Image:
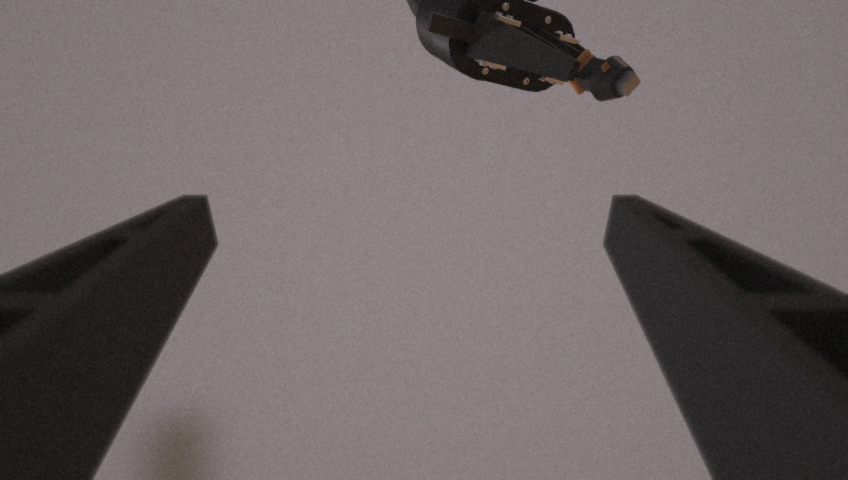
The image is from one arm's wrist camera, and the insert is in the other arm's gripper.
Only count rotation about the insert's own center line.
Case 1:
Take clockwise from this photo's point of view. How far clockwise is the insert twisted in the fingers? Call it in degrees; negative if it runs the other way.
31
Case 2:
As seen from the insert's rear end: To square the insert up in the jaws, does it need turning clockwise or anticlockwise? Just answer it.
clockwise
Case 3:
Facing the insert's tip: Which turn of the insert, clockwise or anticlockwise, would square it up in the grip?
anticlockwise
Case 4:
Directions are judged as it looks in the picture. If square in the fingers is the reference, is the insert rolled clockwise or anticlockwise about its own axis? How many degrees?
clockwise, 31°
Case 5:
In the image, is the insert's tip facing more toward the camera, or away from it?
toward
